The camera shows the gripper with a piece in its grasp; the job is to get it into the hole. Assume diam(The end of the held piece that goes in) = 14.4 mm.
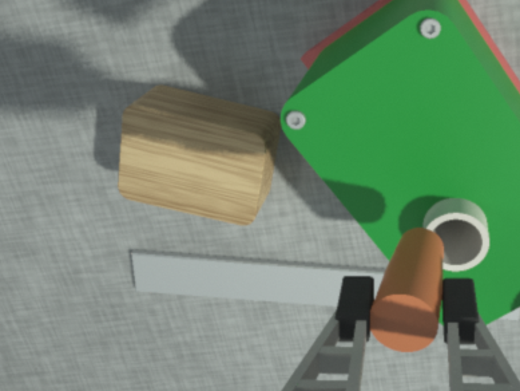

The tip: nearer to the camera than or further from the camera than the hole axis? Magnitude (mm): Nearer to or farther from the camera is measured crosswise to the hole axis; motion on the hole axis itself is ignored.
nearer, 4.8 mm
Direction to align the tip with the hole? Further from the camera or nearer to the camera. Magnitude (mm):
further, 4.8 mm
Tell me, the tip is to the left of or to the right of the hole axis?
left
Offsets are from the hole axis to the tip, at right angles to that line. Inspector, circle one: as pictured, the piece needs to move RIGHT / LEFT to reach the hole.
Right
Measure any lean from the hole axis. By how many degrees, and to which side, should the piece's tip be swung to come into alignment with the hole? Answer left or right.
5 degrees, left
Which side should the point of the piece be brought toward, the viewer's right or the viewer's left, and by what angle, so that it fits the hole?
The viewer's left, 5°
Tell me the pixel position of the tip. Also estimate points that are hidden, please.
(421, 247)
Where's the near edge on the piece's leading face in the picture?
(421, 227)
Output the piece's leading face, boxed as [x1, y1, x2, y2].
[399, 227, 443, 266]
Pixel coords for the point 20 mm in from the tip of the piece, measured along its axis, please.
(410, 292)
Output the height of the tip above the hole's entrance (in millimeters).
10.5 mm
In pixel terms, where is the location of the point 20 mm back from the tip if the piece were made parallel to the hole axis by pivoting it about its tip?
(418, 293)
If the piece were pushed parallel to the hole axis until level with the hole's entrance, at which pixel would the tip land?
(422, 227)
